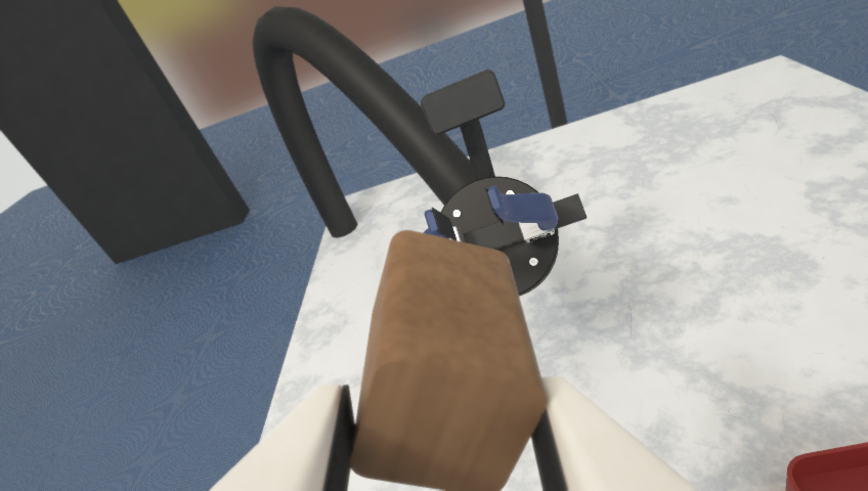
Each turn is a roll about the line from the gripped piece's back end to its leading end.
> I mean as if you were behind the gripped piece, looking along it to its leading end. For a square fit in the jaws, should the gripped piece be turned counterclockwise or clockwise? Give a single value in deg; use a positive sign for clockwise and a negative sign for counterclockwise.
-17
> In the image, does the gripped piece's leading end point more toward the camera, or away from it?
away
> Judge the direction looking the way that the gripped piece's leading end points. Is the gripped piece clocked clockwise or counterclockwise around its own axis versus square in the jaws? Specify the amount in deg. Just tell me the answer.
clockwise, 17 deg
